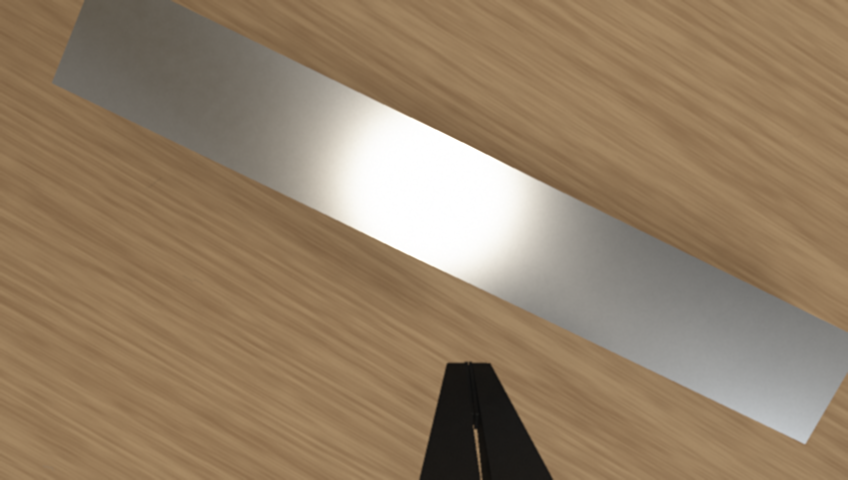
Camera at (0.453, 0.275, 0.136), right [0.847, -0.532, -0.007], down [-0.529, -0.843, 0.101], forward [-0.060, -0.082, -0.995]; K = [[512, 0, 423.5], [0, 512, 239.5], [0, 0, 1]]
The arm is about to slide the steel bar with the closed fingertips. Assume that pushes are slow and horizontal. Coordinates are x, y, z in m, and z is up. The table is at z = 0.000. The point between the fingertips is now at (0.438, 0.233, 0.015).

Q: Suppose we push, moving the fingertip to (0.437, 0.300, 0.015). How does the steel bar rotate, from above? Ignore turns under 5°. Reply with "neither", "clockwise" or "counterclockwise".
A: clockwise
